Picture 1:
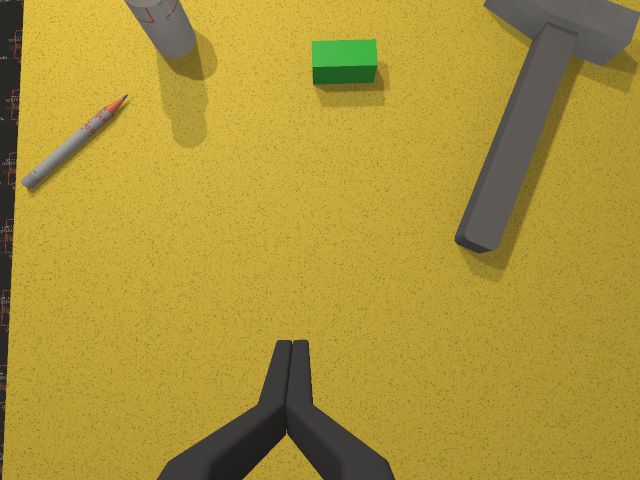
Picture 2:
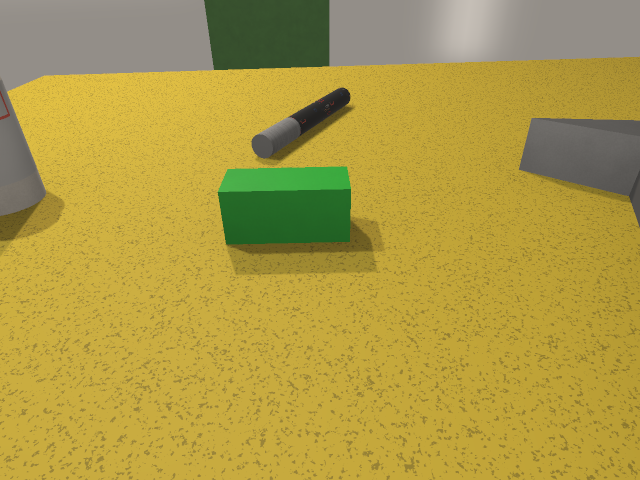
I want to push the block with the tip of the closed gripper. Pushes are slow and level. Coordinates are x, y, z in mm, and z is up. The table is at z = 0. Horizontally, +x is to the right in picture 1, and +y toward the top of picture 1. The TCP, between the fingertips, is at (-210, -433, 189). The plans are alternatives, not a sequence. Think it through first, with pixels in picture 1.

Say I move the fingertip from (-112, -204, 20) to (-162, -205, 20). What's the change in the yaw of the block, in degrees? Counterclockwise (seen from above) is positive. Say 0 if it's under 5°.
Center of mass: (343, 62)
Path: (423, 55) to (365, 56)
Looking along the push, its line passes 1 mm right of the center of mass.
That leaves almost no lever to turn it.
Answer: 0

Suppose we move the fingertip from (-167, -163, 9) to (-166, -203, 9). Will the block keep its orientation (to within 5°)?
Center of mass: (343, 62)
Path: (359, 22) to (360, 61)
Looking along the push, its line passes 16 mm left of the center of mass.
Pushing on the left turns it clockwise.
Answer: No.

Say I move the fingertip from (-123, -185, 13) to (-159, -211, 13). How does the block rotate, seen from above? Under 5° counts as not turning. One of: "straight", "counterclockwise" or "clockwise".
Center of mass: (343, 62)
Path: (407, 41) to (368, 68)
Looking along the push, its line passes 17 mm left of the center of mass.
Pushing on the left turns it clockwise.
Answer: clockwise
